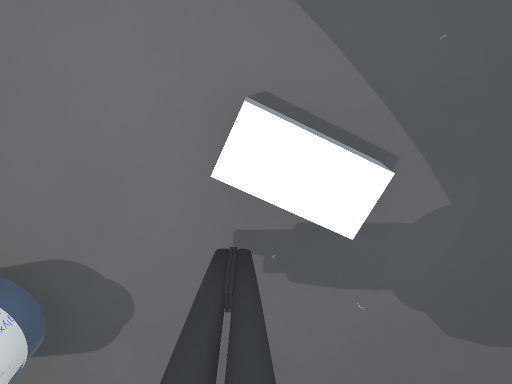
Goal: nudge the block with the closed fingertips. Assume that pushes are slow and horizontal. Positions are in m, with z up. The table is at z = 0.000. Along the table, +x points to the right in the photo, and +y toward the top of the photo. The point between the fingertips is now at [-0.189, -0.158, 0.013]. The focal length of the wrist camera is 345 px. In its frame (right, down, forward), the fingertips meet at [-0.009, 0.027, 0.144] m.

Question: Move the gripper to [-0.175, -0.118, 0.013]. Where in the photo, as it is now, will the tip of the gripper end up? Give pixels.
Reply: [270, 162]

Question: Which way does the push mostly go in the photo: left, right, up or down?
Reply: up

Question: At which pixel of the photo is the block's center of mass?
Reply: [299, 168]

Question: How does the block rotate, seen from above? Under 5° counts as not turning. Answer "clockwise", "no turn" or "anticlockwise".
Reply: clockwise
